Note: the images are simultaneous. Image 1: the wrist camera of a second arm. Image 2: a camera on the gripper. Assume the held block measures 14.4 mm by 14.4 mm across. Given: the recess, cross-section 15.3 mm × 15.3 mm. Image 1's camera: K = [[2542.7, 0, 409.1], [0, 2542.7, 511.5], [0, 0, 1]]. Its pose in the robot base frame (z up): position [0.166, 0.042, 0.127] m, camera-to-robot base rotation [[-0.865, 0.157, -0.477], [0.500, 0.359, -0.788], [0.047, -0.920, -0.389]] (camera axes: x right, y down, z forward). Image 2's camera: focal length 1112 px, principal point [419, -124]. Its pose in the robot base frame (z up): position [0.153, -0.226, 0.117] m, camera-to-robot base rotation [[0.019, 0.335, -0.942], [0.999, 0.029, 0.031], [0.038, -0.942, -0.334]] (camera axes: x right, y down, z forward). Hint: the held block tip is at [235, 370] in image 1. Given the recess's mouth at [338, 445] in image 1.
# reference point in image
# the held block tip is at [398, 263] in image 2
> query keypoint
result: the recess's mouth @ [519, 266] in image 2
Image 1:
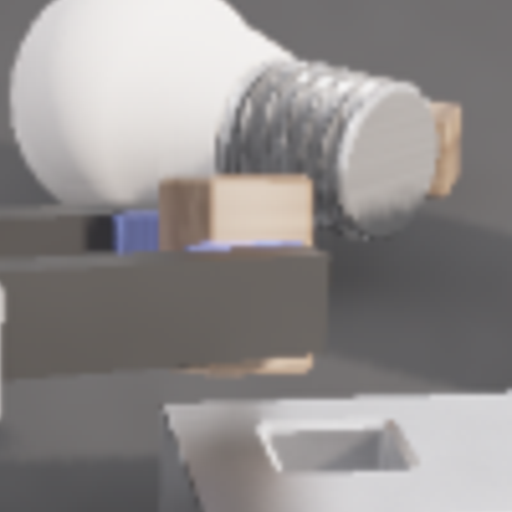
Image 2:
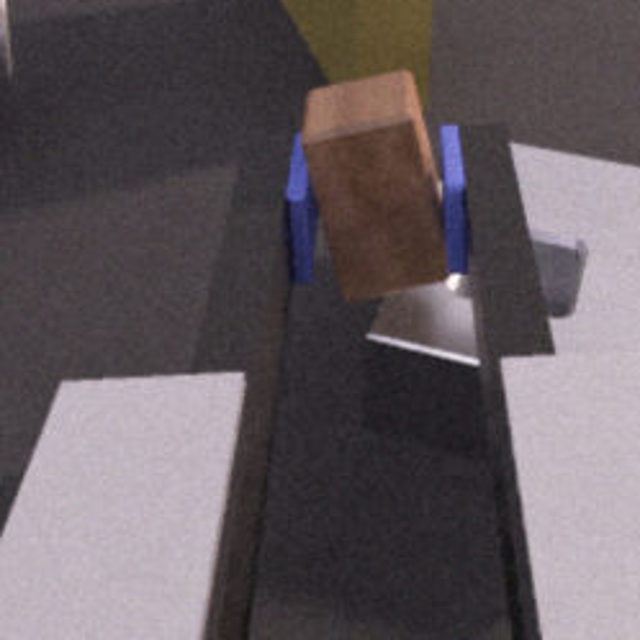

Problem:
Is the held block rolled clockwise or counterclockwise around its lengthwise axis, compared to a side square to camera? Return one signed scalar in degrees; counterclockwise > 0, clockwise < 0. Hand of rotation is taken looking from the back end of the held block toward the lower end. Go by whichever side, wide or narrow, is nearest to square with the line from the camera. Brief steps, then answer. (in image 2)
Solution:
Across its lower end, its midline runs from [351, 273] to [445, 252]
Square to the camera, that would run from [351, 276] to [444, 249]
So it's rolled about 7° clockwise
Final answer: -7

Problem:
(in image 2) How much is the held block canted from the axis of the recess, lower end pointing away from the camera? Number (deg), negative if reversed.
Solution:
-4

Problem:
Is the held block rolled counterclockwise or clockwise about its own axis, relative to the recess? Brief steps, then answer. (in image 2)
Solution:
Across its lower end, its midline runs from [351, 273] to [445, 252]
Matched to the recess, that would run from [354, 263] to [443, 262]
So it's rolled about 19° counterclockwise
Final answer: Counterclockwise

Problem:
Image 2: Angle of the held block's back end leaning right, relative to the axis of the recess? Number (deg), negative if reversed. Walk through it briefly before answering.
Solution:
Lower end at [398, 263]
20 mm back along its center line: [363, 127]
If it were straight, that would be at [403, 132]
The difference has a component of 40.9 px left
At about 7.85 px/mm, that's 40.9 / 7.85 = 5.2 mm
Its back end leans asin(5.2 / 20) = 15° that way, so its lower end points right
Final answer: -15

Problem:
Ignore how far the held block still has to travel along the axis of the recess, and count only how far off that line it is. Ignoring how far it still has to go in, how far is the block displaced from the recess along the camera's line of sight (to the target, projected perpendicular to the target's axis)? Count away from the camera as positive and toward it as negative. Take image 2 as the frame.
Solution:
-7.1 mm

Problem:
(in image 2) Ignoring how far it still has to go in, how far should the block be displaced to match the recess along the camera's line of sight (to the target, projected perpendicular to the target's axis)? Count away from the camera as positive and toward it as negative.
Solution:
+7.1 mm

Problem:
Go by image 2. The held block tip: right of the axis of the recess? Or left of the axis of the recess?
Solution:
Left

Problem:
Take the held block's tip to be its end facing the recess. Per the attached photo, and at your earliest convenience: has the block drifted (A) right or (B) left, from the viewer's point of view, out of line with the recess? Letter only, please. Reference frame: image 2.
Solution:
B

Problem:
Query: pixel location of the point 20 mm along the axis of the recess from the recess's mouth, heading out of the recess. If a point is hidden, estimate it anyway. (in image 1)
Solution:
[344, 286]

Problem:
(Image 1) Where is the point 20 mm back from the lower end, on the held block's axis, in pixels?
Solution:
[234, 208]

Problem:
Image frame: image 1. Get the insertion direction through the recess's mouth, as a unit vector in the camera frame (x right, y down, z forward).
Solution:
[-0.05, 0.92, 0.39]

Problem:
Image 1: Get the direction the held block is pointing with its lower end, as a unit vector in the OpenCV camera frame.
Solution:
[0.00, 0.99, 0.13]

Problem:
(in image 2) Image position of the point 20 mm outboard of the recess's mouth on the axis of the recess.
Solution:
[529, 141]

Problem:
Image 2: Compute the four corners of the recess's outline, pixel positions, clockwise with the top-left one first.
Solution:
[478, 222], [582, 244], [565, 315], [452, 289]

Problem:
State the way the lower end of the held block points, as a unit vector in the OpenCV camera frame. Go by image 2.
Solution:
[0.22, 0.95, 0.24]

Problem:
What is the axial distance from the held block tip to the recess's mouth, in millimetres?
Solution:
4.6 mm

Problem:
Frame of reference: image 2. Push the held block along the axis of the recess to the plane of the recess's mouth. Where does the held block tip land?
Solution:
[397, 291]

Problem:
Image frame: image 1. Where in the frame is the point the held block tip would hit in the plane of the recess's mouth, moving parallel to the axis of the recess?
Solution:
[234, 405]
